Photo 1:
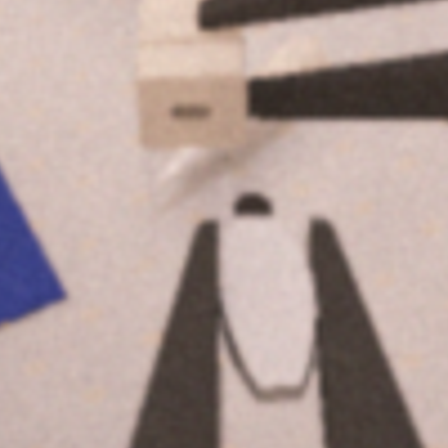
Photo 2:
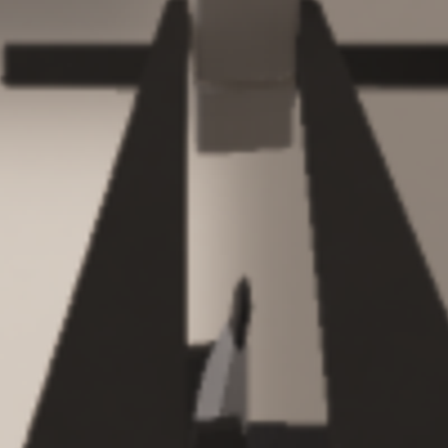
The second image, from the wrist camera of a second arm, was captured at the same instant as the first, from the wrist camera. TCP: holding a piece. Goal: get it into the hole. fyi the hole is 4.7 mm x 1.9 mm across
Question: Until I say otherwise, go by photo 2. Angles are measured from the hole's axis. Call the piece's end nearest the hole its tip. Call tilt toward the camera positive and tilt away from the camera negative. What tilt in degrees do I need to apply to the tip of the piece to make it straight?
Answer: +4°
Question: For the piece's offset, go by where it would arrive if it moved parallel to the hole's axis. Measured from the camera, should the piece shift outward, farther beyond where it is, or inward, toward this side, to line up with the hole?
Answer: Outward
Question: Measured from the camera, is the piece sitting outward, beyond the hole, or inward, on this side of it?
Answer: Inward
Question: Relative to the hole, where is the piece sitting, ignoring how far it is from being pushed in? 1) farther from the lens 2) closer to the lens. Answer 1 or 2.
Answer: 2
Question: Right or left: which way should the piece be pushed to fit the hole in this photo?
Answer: It should be pushed to the left.
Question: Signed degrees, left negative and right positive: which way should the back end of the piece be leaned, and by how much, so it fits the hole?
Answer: +7°
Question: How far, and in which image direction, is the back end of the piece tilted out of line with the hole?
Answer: 7° to the left
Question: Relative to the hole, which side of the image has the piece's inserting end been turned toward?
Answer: Right
